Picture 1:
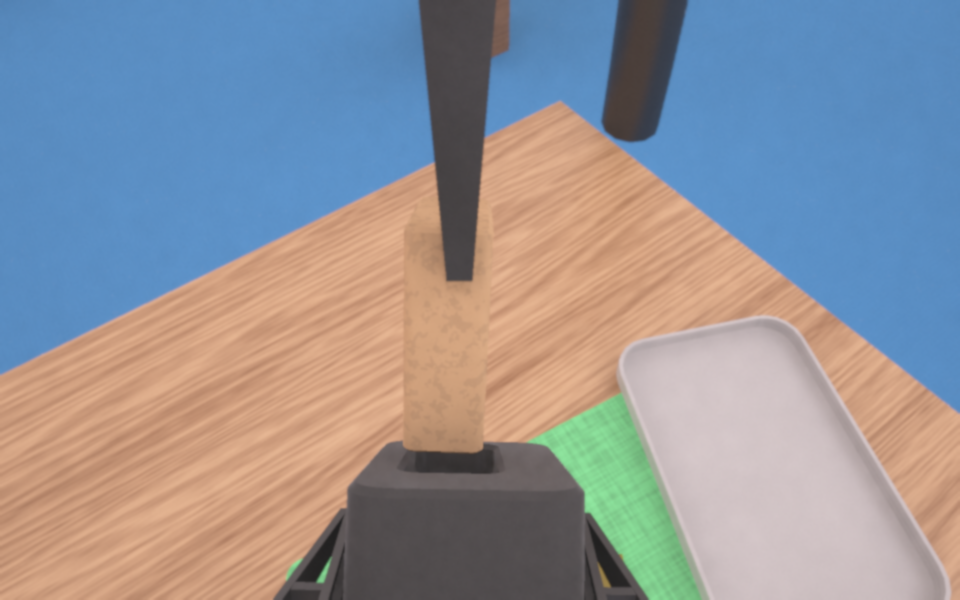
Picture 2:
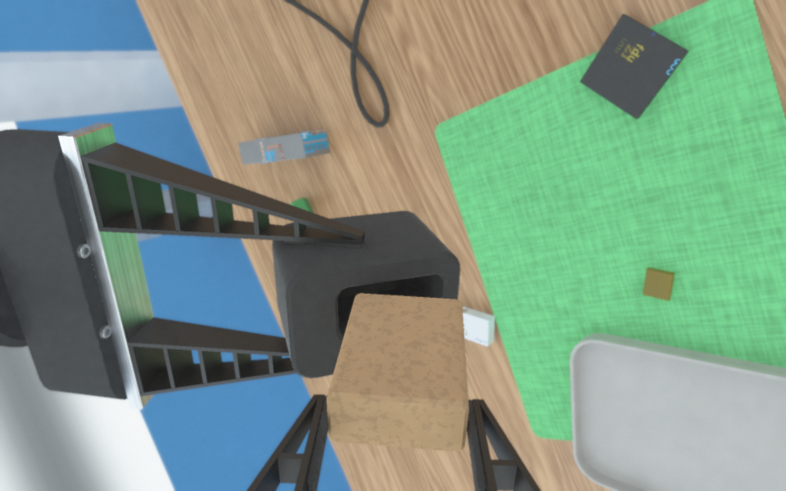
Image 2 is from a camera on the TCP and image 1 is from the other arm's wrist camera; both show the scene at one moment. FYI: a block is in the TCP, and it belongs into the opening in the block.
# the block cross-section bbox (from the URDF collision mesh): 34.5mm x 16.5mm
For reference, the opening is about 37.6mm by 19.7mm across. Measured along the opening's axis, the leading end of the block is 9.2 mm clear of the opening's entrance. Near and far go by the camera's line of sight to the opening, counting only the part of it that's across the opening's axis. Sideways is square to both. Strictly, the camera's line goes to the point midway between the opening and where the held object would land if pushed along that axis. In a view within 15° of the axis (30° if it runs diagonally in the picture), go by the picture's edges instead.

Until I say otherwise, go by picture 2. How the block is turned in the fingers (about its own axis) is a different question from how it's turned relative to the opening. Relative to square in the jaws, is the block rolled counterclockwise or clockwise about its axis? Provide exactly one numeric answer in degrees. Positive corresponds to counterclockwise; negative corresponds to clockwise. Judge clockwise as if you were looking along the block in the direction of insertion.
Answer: 0

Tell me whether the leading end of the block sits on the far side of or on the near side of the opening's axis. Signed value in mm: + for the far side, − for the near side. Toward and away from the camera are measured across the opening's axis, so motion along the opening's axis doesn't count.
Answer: -0.7

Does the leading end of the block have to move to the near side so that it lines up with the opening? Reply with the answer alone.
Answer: no

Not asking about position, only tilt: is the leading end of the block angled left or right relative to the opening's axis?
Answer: right
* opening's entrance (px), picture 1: x=453, y=456
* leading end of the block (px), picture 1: x=446, y=413
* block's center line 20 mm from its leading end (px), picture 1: x=448, y=332
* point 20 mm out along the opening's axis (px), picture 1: x=455, y=366
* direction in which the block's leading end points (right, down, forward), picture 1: [-0.04, 0.95, 0.32]
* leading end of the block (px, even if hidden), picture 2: x=407, y=316
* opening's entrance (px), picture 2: x=393, y=307
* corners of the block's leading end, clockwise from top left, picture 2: x=357, y=294, x=459, y=300, x=456, y=338, x=358, y=331
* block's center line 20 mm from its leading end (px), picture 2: x=403, y=355
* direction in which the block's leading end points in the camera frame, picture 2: [0.09, -0.44, 0.89]
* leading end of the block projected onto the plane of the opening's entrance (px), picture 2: x=398, y=302
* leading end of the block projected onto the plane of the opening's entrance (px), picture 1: x=445, y=454
